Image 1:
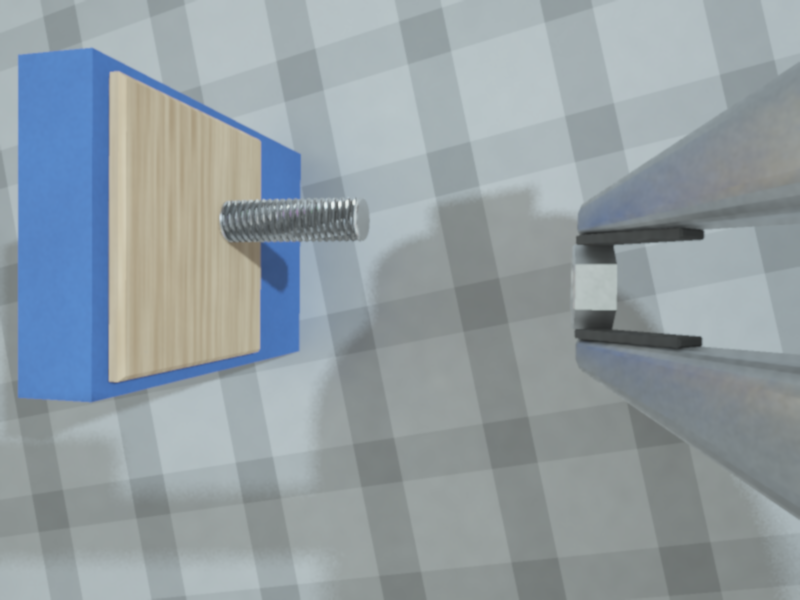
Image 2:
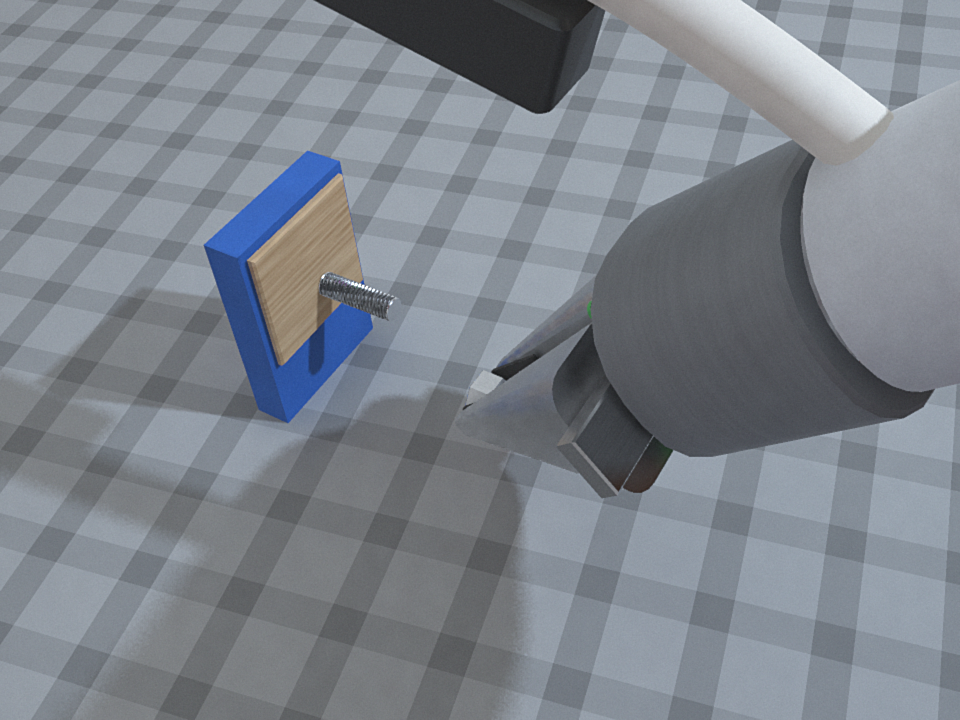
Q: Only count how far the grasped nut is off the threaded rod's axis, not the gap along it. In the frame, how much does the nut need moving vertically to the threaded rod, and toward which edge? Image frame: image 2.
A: 13.8 mm, toward the top edge

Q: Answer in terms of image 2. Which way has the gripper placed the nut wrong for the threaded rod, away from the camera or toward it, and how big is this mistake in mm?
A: Toward the camera, 0.9 mm.
